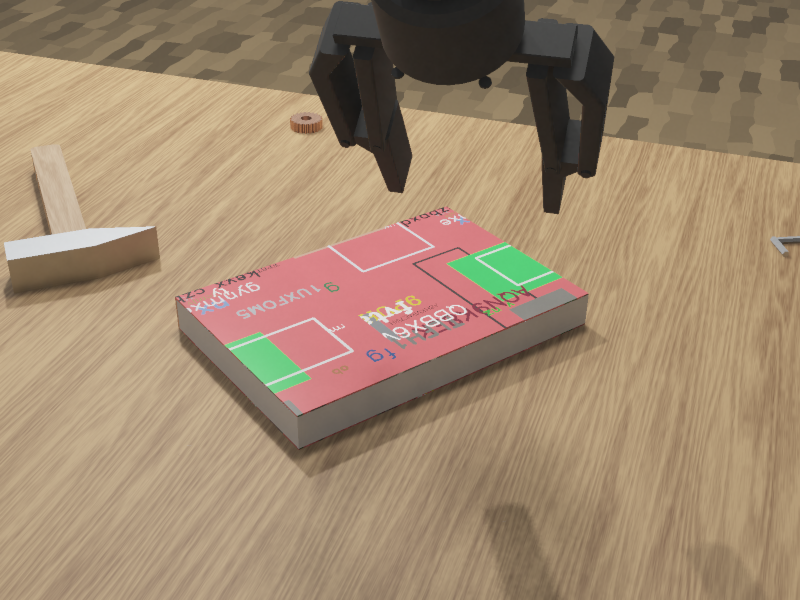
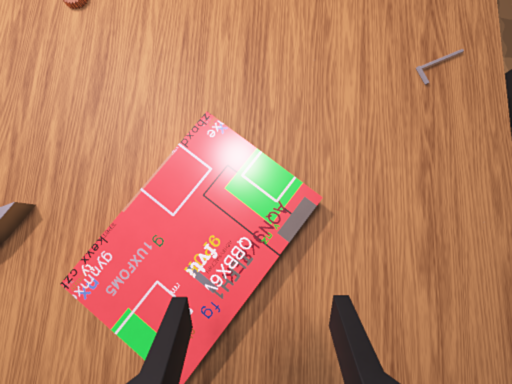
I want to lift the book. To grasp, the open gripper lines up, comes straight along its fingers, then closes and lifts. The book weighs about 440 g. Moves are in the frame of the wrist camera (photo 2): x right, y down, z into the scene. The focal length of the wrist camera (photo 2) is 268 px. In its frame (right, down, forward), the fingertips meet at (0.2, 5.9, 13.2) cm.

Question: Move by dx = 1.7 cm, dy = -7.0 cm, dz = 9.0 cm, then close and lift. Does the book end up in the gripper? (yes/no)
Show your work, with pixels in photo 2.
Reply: Open fingertips: (238, 179) and (321, 178)
Their height above the table: 3.7 cm
Way in: clear.
Between the pads: nothing. They close 1.1 cm short of it.
Answer: no

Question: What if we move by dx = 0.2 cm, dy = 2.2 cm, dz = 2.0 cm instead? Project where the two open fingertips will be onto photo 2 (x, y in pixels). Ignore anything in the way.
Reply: (202, 334) and (324, 333)

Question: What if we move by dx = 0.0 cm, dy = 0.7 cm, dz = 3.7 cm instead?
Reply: (204, 298) and (314, 297)

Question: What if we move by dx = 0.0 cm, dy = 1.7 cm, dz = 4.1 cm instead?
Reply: (205, 310) and (313, 309)

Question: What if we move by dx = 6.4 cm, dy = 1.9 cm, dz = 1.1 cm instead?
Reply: (314, 338) and (444, 336)

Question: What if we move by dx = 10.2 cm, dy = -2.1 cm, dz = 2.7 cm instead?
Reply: (372, 256) and (489, 254)

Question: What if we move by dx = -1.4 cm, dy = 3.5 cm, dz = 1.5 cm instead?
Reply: (171, 363) and (297, 362)

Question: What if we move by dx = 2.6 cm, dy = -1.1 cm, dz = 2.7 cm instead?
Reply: (244, 273) and (361, 272)

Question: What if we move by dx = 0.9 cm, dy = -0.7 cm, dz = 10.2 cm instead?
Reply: (229, 252) and (309, 251)
